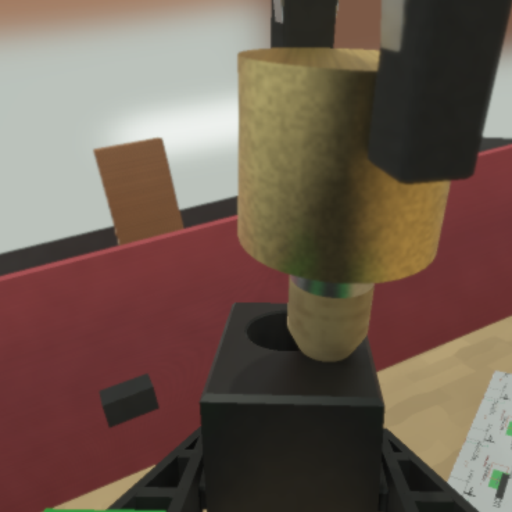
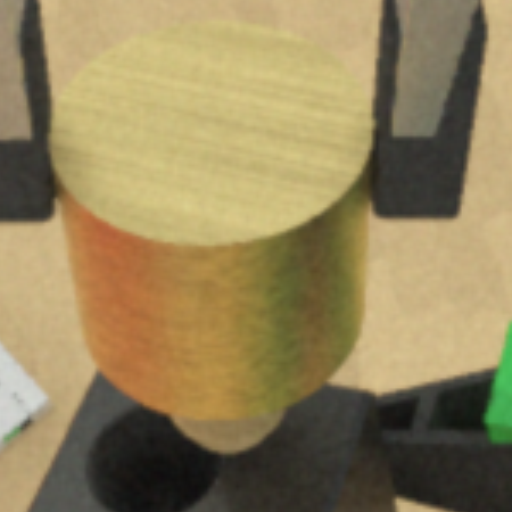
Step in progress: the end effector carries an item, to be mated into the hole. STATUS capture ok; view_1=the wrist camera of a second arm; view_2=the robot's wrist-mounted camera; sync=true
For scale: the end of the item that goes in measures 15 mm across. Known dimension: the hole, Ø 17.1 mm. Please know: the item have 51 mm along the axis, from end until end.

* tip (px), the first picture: [325, 343]
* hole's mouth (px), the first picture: [288, 328]
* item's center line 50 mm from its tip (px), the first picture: [351, 64]
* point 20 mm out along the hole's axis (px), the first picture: [287, 236]
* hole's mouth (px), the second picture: [155, 458]
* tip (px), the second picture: [229, 416]
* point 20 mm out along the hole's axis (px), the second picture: [117, 362]
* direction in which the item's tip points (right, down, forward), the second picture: [0.03, 0.73, 0.68]
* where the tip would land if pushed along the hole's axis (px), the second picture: [230, 420]
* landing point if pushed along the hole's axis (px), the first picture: [325, 347]
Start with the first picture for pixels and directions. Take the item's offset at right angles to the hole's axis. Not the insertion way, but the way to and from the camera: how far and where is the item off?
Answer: 7.4 mm too close to the camera
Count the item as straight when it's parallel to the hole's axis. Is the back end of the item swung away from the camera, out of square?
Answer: No
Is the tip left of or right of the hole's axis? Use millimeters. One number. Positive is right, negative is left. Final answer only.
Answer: 7.4
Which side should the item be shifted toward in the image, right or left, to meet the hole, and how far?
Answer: Left, 7.4 mm
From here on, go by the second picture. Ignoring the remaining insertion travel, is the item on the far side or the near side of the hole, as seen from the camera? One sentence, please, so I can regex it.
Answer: It is on the far side.
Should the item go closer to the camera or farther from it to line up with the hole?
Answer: Closer
